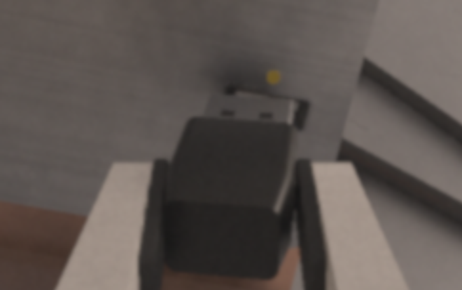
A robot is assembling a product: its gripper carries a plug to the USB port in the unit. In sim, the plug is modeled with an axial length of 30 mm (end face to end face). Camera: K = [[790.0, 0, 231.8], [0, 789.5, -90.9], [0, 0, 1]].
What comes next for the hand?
Swing the plug's rear end 8 deg right and 2 deg away from the camera, pivoting on its tip. Turn it 12 deg clockwise, as seen from its rear end. Shift the plug 0.0021 m right and 0.0022 m away from the camera. Then push it straight in.
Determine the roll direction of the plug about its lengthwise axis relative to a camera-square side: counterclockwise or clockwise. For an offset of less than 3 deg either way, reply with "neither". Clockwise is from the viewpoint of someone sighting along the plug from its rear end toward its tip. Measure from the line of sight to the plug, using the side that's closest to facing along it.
Counterclockwise
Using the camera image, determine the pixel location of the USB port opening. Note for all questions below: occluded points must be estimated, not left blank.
(265, 108)
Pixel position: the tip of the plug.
(251, 110)
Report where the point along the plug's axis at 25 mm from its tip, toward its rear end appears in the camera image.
(227, 213)
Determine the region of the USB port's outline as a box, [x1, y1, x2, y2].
[220, 85, 311, 131]
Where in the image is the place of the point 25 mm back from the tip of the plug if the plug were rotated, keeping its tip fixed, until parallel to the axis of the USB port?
(257, 219)
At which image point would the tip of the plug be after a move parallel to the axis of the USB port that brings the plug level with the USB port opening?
(250, 96)
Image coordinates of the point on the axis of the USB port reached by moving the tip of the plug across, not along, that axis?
(266, 122)
